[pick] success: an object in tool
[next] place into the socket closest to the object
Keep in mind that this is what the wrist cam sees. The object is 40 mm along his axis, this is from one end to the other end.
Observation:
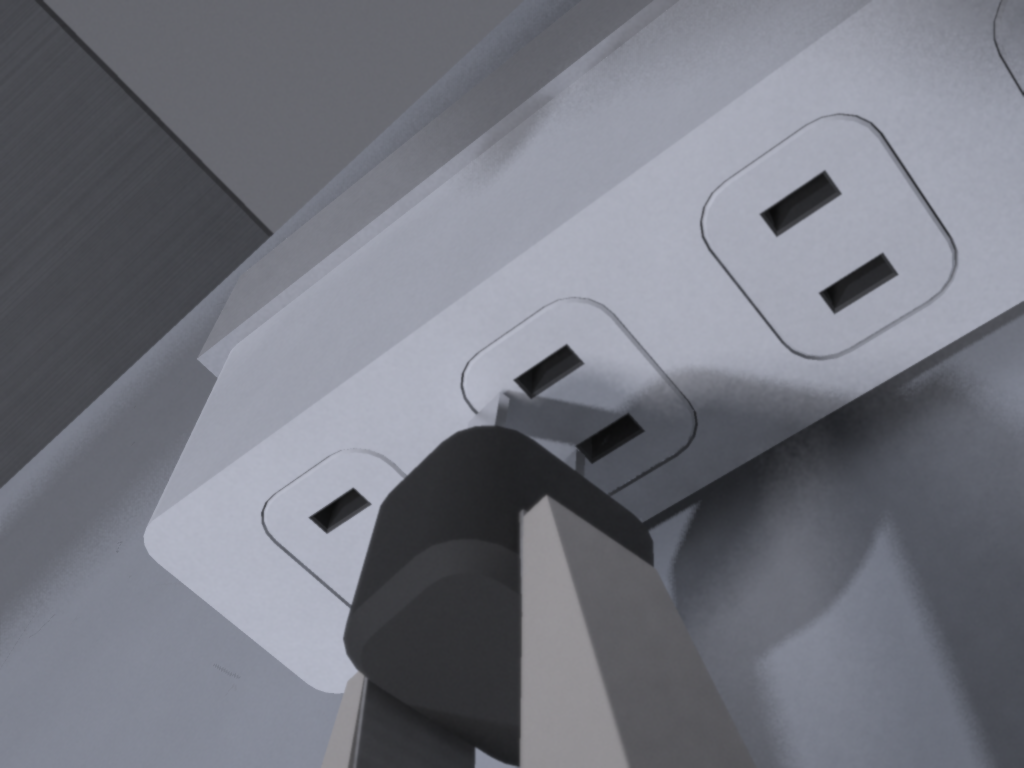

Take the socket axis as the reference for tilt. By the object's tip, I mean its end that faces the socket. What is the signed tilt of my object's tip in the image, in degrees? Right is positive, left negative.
3°
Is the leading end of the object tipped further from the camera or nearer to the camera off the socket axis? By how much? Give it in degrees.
0 degrees
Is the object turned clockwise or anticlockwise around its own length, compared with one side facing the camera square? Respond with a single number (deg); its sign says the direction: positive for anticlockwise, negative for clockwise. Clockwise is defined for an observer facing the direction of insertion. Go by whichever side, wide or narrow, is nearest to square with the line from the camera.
-35
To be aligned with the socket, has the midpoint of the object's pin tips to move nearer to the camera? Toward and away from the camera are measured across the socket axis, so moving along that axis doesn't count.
yes
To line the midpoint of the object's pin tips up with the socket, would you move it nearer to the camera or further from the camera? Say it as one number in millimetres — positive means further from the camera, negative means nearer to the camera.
-4.4
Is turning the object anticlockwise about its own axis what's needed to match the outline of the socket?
no
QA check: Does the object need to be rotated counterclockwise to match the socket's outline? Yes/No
No
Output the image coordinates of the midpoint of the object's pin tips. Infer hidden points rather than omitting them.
[527, 437]
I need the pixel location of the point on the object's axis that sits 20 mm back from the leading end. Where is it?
[514, 539]
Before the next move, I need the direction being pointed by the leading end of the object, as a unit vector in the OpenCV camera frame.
[0.09, -0.53, 0.84]
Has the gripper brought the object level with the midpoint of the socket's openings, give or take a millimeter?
yes
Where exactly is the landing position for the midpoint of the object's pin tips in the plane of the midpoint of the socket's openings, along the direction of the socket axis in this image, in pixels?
[527, 434]
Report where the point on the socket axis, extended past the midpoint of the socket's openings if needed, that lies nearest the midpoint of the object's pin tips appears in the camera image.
[579, 408]
